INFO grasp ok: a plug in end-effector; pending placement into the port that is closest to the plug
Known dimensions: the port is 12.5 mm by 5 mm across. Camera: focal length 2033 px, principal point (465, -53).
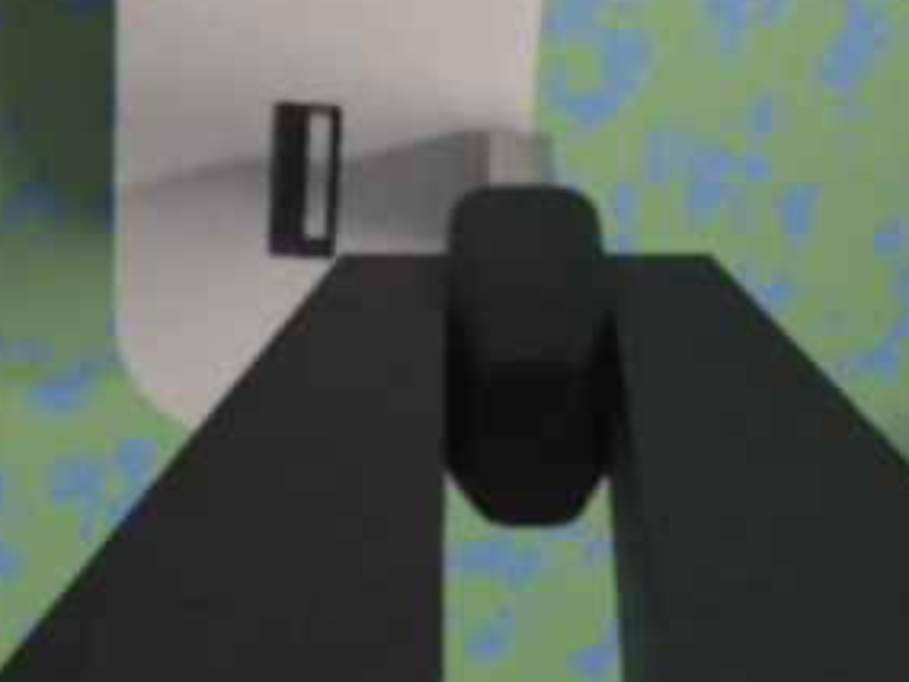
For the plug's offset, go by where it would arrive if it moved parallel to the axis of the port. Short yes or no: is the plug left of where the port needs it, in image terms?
No

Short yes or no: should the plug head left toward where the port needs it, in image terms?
Yes

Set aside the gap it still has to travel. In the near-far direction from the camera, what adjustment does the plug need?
Move it nearer the camera.

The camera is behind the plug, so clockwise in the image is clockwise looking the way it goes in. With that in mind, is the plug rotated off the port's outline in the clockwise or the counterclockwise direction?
It's rotated off in the counterclockwise direction.

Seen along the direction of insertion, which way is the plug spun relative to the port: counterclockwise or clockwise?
It's spun counterclockwise.

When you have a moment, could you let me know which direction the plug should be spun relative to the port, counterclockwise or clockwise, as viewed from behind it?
Clockwise
